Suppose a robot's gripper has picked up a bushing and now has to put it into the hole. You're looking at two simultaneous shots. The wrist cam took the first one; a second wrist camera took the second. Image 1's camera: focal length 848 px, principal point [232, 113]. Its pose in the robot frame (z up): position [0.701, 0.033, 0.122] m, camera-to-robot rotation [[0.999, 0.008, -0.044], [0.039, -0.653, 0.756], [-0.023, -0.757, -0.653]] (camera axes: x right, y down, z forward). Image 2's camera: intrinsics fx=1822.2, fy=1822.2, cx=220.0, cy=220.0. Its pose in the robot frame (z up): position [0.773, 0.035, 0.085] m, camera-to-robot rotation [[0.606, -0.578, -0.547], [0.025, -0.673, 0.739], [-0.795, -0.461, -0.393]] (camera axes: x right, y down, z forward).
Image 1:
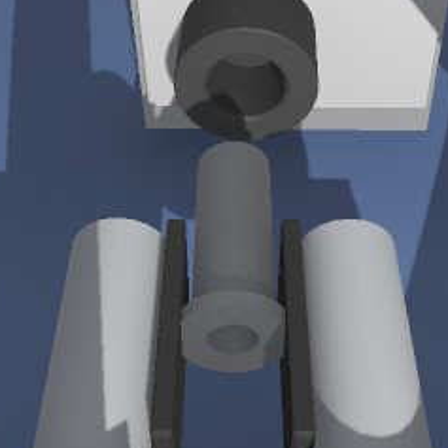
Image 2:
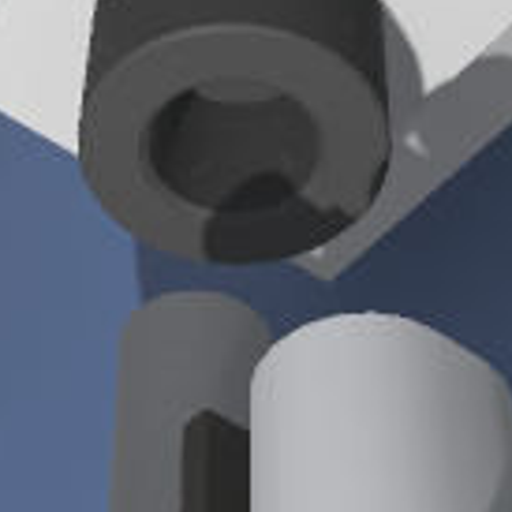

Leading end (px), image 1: [233, 167]
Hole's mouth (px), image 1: [245, 88]
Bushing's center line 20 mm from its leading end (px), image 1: [233, 271]
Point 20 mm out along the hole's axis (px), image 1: [242, 169]
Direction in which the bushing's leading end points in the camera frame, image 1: [0.00, -0.65, 0.76]
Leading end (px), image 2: [195, 346]
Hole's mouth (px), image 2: [234, 154]
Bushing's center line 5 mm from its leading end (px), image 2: [194, 397]
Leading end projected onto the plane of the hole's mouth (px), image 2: [205, 151]
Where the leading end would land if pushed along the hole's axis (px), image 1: [238, 79]
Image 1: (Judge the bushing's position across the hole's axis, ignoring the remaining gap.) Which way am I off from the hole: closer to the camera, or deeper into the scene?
Closer to the camera.
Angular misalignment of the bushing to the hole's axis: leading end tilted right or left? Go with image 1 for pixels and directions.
Left
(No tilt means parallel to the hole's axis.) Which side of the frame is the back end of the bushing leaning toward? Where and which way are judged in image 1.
Right
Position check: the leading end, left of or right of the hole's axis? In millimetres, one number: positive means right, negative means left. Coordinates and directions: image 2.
-2.3
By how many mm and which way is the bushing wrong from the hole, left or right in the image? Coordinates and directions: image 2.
2.3 mm left
